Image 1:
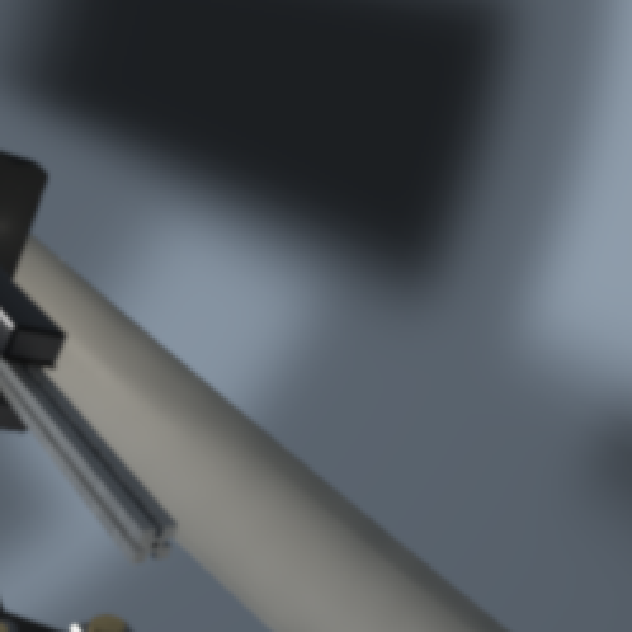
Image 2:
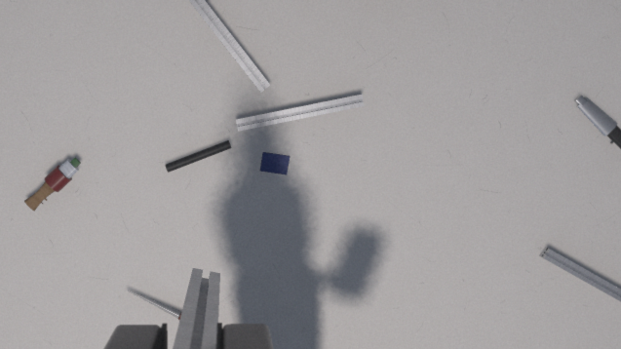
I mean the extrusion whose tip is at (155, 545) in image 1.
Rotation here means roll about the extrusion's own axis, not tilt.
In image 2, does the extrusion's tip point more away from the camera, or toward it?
away
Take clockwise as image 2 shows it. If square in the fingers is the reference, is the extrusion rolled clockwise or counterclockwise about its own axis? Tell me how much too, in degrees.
12 deg clockwise
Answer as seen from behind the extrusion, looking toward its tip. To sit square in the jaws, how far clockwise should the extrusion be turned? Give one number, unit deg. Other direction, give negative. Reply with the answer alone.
-12
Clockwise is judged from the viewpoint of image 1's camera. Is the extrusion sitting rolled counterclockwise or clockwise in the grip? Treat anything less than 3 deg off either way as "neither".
counterclockwise
